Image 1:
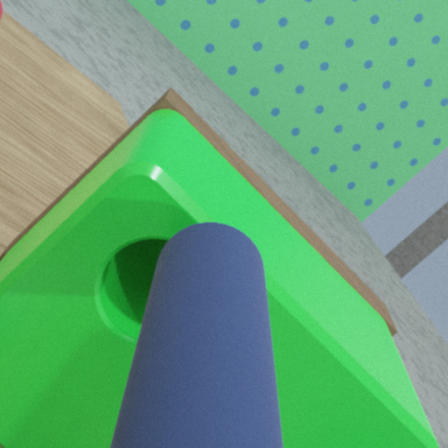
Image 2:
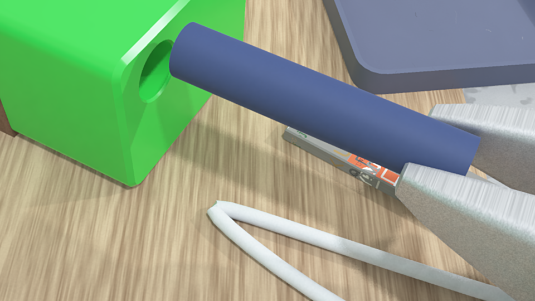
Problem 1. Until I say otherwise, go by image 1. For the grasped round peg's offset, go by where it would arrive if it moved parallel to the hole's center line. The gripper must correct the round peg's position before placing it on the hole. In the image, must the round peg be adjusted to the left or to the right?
To the left
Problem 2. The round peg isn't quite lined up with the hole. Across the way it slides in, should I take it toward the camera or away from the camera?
away
